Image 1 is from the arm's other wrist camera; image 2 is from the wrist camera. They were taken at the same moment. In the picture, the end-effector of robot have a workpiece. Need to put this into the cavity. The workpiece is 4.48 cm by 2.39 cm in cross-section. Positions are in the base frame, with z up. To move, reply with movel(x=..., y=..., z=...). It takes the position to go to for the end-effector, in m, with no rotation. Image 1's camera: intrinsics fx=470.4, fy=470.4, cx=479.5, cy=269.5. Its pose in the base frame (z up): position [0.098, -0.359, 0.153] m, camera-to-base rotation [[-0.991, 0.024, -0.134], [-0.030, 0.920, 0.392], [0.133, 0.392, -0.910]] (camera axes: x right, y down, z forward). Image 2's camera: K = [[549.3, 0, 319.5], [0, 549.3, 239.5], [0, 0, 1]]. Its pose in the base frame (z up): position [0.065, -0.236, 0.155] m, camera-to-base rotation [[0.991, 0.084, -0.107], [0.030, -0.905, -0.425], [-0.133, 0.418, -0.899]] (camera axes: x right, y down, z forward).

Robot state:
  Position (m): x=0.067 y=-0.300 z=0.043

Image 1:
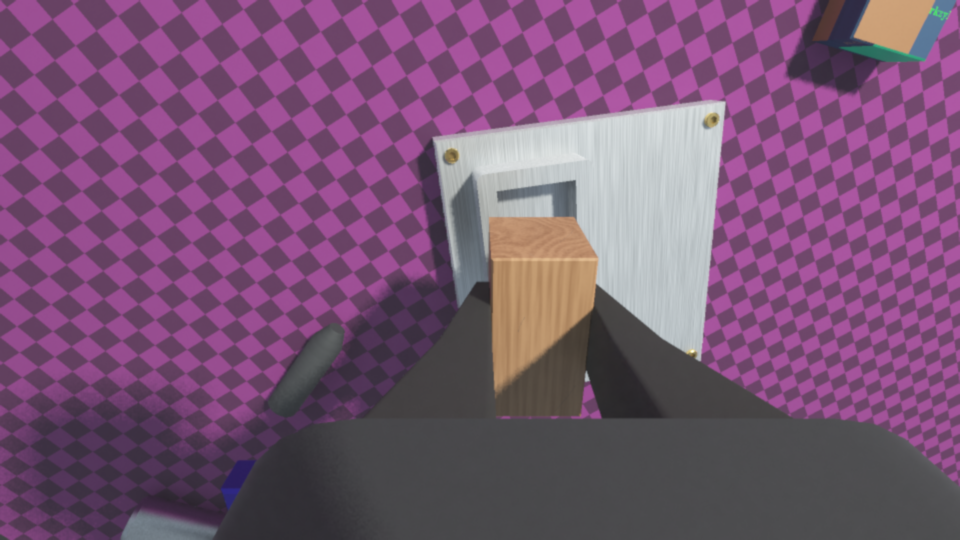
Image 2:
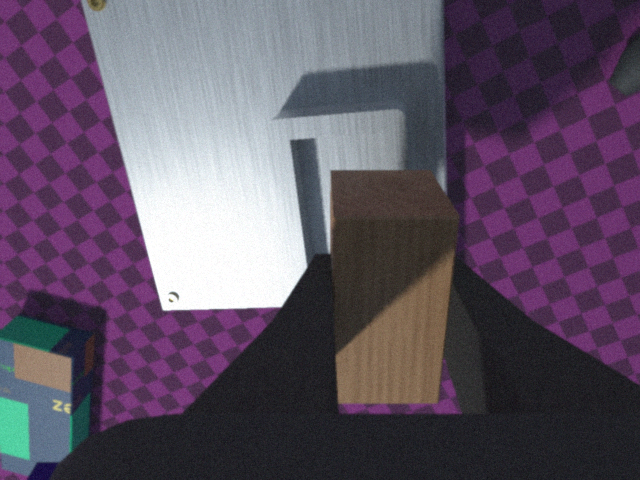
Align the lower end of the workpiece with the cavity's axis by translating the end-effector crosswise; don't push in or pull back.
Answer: movel(x=0.056, y=-0.301, z=0.043)
